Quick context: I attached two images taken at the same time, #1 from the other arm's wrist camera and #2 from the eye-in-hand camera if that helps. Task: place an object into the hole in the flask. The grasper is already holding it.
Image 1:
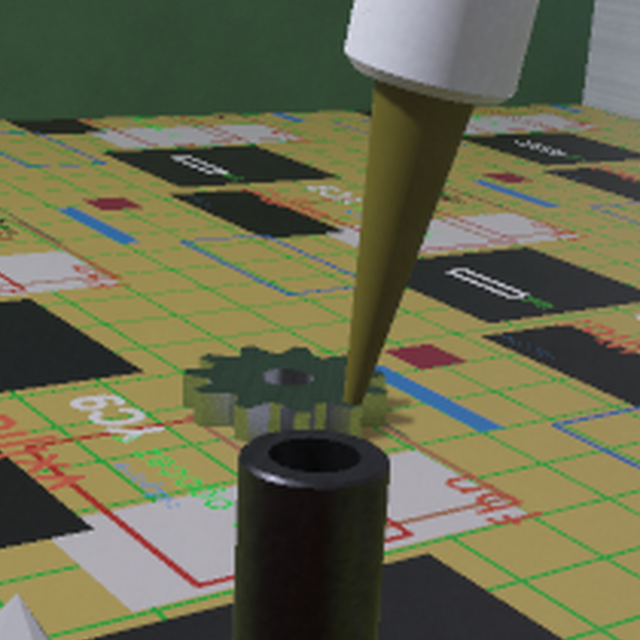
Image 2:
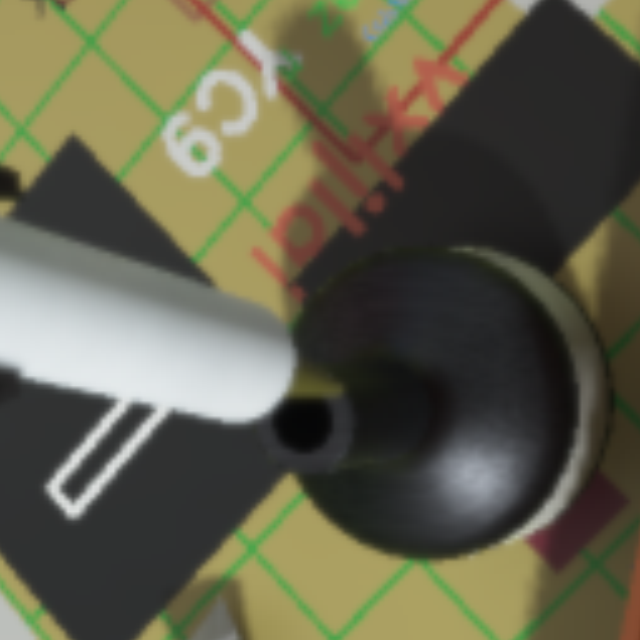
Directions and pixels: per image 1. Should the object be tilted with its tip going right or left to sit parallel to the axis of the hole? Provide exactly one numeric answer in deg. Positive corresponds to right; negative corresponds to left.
9
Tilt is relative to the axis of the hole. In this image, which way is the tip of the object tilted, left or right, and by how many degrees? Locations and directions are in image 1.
Left, 9 degrees
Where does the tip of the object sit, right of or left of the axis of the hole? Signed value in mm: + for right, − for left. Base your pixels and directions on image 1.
3.3
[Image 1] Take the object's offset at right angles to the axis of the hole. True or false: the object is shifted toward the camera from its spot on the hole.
True
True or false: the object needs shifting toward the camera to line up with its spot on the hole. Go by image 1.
False
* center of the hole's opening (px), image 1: [315, 455]
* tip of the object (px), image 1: [352, 401]
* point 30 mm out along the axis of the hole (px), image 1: [331, 155]
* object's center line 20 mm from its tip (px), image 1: [402, 190]
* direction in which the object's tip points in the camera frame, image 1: [-0.24, 0.88, 0.40]
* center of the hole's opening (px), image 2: [302, 420]
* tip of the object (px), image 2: [338, 388]
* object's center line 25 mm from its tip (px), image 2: [257, 366]
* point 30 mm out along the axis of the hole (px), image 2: [206, 434]
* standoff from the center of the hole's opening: 9.7 mm
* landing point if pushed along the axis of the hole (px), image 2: [365, 385]
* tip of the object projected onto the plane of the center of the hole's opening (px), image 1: [346, 497]
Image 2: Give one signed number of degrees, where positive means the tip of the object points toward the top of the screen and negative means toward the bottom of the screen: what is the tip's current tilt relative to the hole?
-9
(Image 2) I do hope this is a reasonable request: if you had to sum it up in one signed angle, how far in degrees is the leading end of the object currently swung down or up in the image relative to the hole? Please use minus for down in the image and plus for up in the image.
-9°
